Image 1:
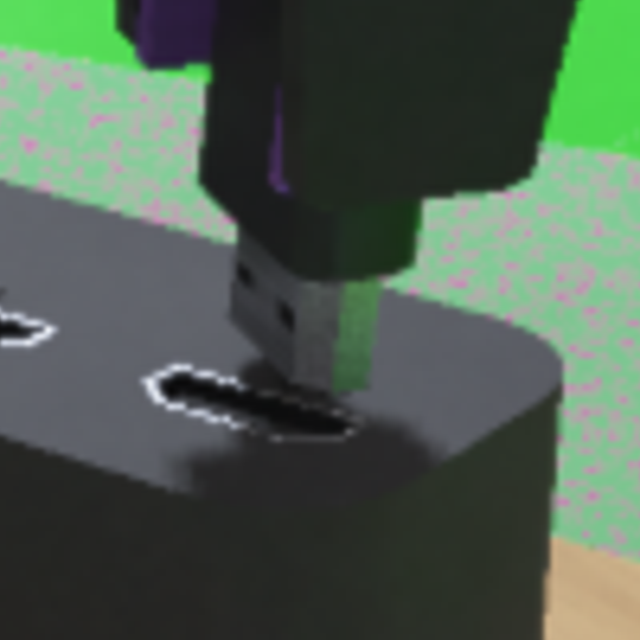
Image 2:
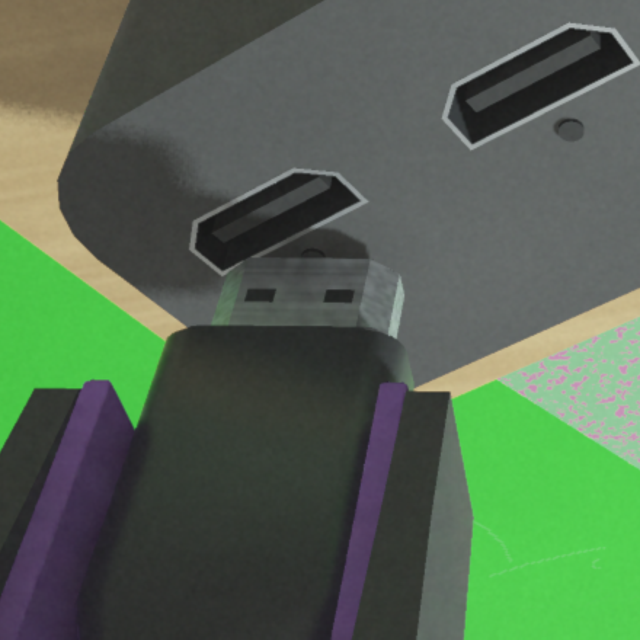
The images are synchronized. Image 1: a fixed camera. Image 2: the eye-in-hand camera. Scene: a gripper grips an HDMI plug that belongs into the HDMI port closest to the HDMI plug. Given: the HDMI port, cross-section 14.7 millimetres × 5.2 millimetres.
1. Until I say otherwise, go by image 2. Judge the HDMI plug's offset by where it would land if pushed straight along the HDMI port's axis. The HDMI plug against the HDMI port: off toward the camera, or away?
away
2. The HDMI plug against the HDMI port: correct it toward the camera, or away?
toward the camera
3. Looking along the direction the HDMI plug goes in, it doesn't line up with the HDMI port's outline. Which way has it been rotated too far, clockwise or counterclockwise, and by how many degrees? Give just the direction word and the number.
clockwise 30.3
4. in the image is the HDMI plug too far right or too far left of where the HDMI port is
too far right
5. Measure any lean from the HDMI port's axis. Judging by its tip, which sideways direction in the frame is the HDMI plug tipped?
Right
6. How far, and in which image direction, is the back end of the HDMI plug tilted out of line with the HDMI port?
3.0° to the left
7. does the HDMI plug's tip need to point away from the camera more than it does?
yes
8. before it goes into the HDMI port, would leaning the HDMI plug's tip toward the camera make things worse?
yes
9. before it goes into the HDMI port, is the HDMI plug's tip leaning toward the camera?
yes
